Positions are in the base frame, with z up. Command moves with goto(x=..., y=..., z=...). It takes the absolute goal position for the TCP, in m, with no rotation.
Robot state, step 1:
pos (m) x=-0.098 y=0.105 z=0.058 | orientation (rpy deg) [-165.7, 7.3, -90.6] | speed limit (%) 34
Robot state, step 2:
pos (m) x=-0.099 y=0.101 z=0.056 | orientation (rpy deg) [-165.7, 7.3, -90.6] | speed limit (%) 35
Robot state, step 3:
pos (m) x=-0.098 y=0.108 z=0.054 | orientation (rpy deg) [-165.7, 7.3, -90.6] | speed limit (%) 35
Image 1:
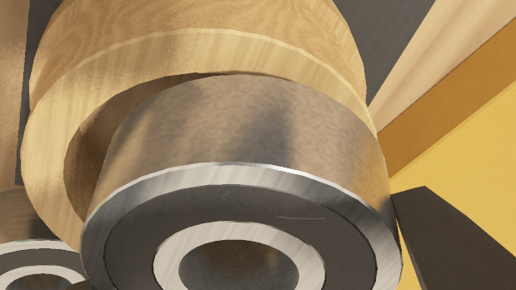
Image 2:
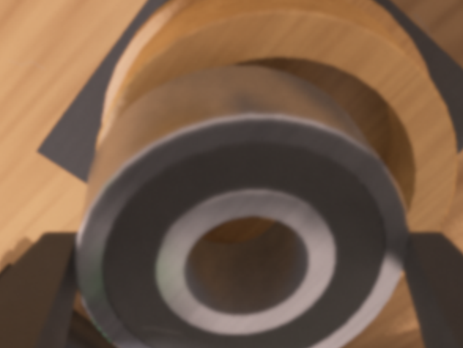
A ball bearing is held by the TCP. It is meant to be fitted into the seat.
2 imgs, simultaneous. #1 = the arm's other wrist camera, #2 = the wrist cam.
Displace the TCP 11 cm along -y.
goto(x=-0.098, y=-0.002, z=0.054)
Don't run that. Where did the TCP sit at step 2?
x=-0.099 y=0.101 z=0.056
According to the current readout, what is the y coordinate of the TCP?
0.108 m
